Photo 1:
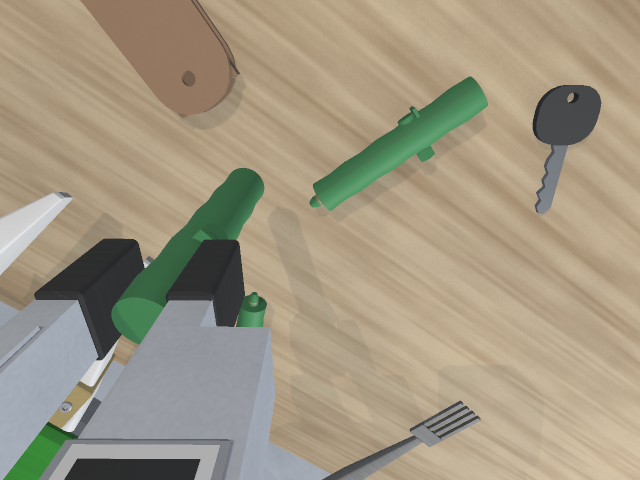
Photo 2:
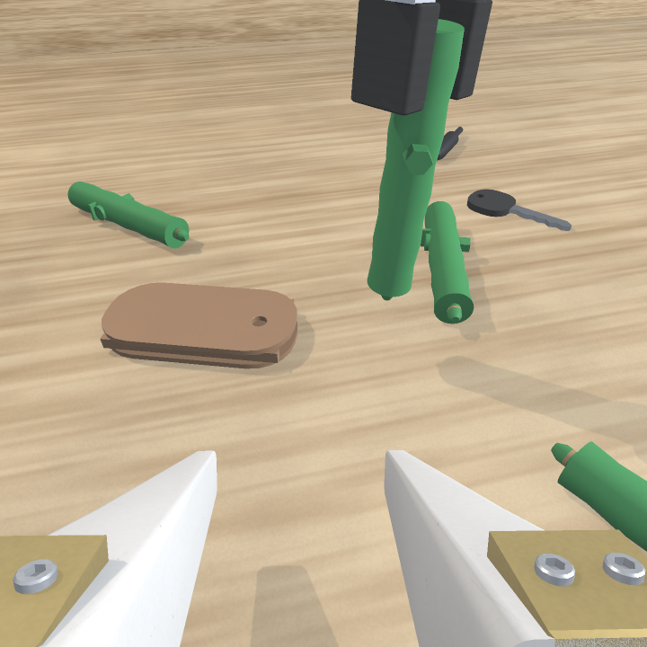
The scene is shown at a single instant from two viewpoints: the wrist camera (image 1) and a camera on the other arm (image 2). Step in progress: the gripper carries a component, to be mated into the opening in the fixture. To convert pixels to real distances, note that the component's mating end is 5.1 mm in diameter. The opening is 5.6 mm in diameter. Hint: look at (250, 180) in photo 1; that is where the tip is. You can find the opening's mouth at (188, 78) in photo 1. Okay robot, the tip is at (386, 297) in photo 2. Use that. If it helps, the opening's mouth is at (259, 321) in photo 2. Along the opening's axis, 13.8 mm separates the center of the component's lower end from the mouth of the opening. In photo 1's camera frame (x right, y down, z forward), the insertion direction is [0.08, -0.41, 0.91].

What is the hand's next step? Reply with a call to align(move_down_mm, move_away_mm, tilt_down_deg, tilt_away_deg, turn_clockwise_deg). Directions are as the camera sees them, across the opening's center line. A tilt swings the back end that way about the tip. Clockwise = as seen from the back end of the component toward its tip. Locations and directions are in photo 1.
align(-42.5, 10.9, -5, -1, 0)
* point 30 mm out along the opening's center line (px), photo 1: (146, 79)
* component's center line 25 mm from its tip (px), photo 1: (230, 207)
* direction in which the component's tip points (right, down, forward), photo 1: [0.08, -0.49, 0.87]
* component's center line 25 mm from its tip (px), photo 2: (398, 232)
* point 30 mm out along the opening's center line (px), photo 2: (249, 247)
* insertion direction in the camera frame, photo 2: [0.02, 0.77, 0.64]
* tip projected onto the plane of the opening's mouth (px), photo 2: (384, 329)
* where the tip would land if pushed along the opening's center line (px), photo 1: (258, 171)
